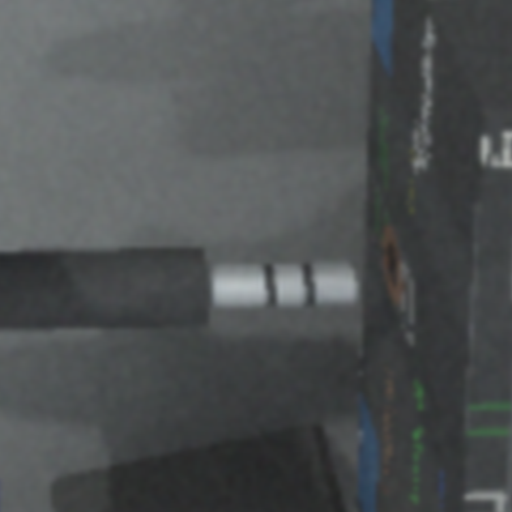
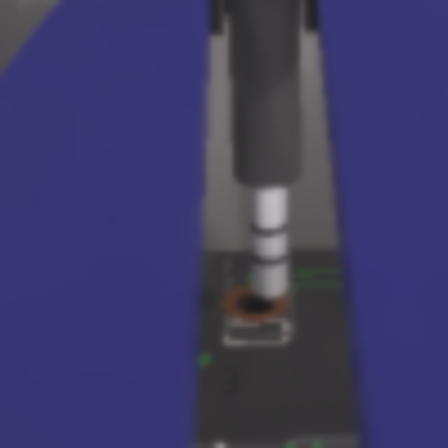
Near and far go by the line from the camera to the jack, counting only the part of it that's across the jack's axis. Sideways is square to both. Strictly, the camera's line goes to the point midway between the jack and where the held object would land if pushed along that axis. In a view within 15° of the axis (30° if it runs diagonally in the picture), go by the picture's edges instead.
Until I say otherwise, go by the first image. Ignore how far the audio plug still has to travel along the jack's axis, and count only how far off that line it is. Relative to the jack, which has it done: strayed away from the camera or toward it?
toward
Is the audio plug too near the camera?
Yes
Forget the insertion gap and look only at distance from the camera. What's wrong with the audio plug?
Too close to the camera.
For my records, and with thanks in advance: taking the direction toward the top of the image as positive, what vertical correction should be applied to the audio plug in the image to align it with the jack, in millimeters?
+1.5 mm
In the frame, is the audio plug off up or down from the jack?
down
